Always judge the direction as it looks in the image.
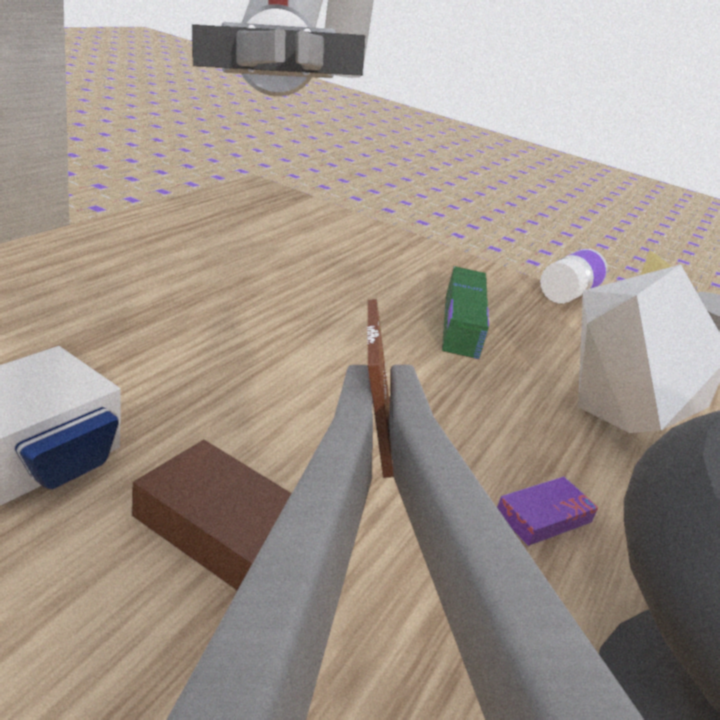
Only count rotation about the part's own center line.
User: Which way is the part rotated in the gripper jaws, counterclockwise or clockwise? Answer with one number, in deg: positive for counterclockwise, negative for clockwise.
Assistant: 7.2

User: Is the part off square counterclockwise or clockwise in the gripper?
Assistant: Counterclockwise
